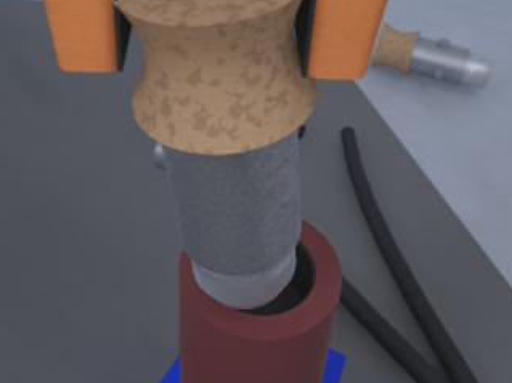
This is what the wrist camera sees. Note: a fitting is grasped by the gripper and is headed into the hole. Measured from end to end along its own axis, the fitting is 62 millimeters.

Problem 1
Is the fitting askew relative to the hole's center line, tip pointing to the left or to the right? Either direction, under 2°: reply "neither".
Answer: Right
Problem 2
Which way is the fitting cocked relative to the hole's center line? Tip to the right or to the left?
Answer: Right
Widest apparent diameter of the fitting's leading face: 79 px
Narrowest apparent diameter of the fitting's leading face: 65 px
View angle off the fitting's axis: 38°
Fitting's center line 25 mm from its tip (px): [233, 174]
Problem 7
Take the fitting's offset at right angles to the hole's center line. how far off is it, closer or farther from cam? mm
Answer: closer, 4.2 mm
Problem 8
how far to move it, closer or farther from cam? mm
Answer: farther, 4.2 mm
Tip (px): [245, 275]
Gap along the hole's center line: 2.6 mm
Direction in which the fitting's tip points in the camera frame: [0.10, 0.82, 0.57]
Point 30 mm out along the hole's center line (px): [271, 147]
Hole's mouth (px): [260, 267]
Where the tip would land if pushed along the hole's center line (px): [244, 284]
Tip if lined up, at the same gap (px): [261, 258]
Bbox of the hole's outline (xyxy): [207, 227, 313, 312]
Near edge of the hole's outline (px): [256, 312]
